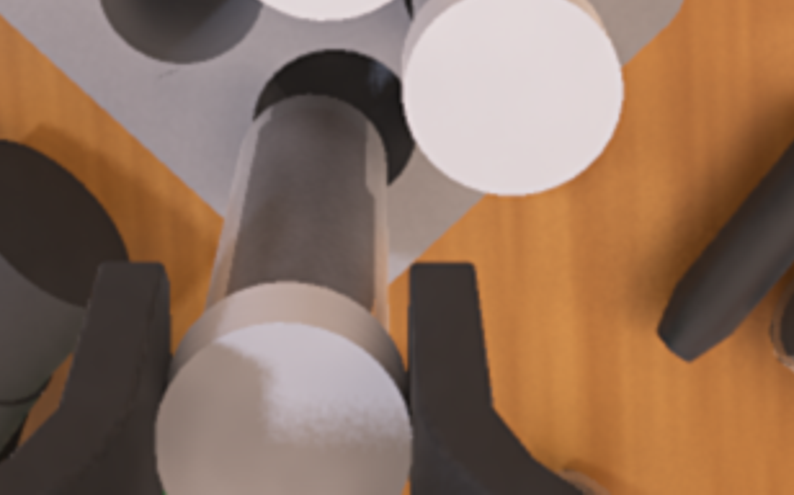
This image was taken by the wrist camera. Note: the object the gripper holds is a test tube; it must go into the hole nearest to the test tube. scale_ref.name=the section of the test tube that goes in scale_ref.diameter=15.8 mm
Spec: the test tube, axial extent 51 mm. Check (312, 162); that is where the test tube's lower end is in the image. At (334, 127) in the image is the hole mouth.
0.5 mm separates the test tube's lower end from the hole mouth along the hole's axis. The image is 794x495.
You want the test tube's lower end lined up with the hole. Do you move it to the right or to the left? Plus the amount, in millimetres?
Right, 2.2 mm

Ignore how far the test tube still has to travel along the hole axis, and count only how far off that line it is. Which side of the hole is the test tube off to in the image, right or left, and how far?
Left, 2.2 mm

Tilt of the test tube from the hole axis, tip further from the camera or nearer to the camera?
Further

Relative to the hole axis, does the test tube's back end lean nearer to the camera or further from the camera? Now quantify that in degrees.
Nearer, 3°

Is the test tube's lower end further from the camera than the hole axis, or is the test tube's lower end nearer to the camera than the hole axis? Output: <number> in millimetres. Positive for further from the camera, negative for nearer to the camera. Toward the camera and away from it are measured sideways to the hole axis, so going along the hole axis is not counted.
3.8

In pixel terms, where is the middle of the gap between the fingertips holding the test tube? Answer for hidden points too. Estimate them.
(289, 344)

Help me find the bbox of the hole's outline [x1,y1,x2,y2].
[252, 49, 416, 204]

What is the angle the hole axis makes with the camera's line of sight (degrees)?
25°

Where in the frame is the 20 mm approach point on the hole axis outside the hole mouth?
(330, 219)

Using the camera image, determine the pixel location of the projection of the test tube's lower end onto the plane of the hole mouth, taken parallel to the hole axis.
(312, 159)

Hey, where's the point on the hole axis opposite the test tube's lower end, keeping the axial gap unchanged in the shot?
(334, 129)

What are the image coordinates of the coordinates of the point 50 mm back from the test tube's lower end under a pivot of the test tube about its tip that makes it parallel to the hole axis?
(289, 469)

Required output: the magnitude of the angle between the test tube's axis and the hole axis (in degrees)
3°
